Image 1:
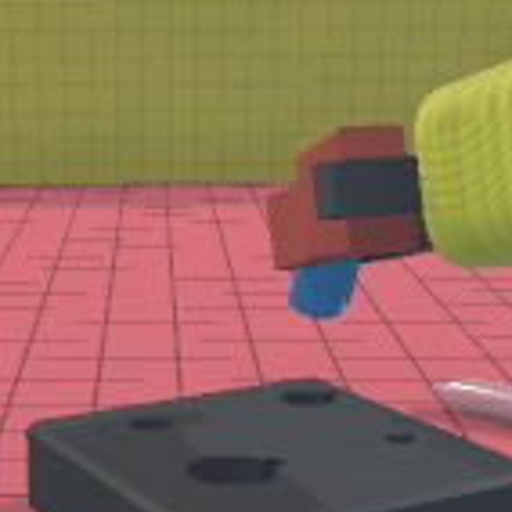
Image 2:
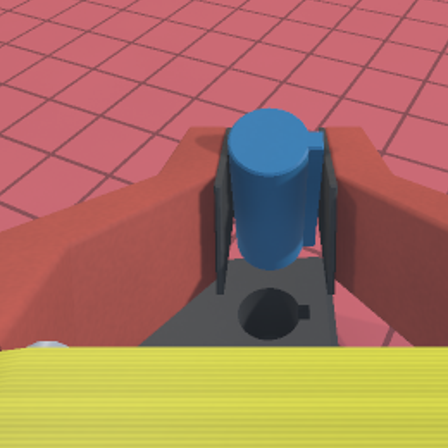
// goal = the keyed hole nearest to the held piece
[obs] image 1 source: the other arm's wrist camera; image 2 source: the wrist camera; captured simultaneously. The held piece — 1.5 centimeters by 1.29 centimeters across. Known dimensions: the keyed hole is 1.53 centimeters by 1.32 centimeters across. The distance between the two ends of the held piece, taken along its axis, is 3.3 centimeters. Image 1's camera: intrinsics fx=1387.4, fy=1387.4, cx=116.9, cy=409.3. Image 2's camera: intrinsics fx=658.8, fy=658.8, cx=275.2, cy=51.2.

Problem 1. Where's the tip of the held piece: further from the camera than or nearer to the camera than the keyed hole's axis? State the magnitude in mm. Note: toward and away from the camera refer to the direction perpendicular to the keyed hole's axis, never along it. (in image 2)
nearer, 1.2 mm
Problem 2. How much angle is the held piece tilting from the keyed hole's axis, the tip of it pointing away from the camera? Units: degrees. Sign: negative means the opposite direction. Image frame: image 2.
+18.1
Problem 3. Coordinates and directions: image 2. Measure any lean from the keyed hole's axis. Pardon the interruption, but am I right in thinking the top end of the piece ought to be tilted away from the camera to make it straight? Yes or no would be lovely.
Yes
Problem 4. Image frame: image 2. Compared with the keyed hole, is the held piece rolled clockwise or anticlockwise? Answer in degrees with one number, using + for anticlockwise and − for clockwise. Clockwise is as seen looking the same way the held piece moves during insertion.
-1.0
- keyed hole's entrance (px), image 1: (306, 398)
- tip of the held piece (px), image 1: (314, 305)
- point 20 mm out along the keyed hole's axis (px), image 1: (309, 315)
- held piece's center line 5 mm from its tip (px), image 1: (319, 286)
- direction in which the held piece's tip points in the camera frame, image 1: [-0.14, 0.83, 0.54]
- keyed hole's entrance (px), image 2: (268, 313)
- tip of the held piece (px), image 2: (270, 239)
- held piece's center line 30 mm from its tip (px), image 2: (269, 151)
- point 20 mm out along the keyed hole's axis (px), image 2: (266, 244)
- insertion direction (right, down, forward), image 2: [0.02, 0.87, 0.49]
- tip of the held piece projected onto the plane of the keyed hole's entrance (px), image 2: (272, 317)
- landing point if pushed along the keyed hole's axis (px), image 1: (312, 398)
